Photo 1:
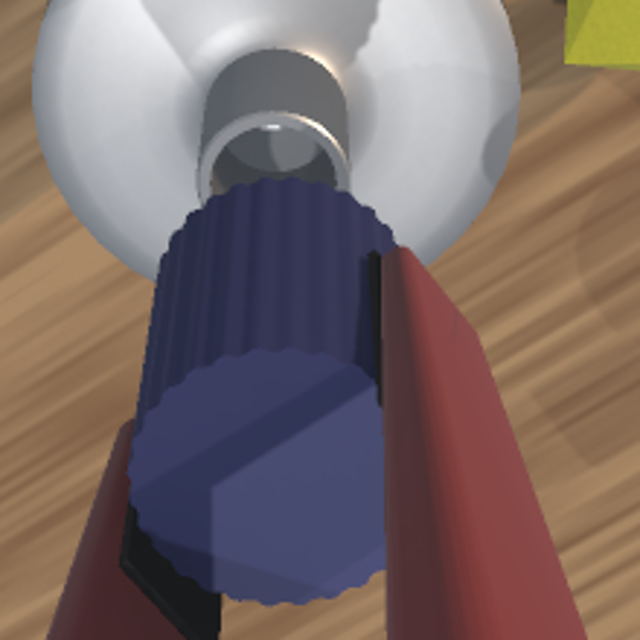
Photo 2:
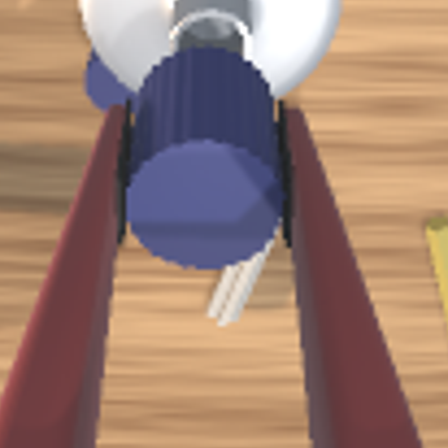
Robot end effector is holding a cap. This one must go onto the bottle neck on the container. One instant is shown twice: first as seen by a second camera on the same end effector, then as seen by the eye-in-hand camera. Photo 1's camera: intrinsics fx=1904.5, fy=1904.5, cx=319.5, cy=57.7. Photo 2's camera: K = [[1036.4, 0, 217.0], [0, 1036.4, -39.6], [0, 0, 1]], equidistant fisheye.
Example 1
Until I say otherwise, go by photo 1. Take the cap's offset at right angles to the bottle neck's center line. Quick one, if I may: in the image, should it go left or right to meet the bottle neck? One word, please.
left
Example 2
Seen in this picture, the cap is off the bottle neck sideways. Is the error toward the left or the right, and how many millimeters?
Toward the right, 0.9 mm
